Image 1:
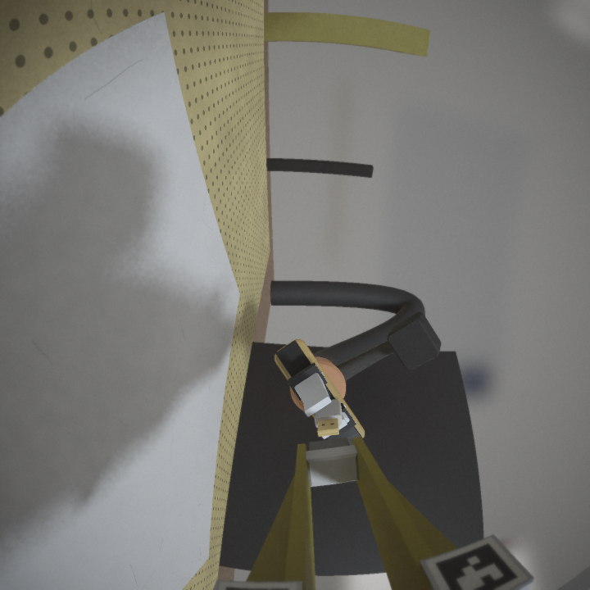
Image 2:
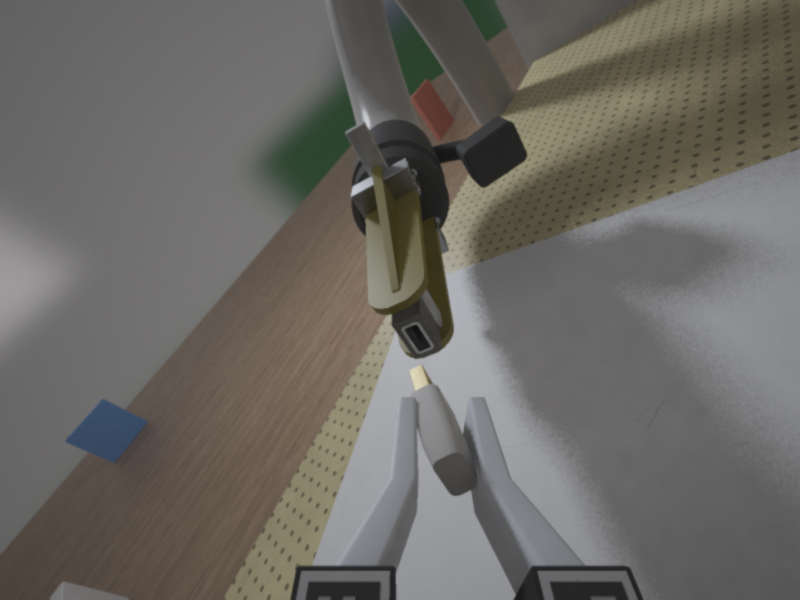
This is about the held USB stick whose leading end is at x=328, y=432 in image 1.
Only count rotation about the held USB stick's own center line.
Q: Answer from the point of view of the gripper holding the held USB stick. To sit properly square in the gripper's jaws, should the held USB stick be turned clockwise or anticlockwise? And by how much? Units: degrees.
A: clockwise, 26 degrees
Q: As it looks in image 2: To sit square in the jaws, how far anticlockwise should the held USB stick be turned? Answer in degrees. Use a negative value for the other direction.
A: -26
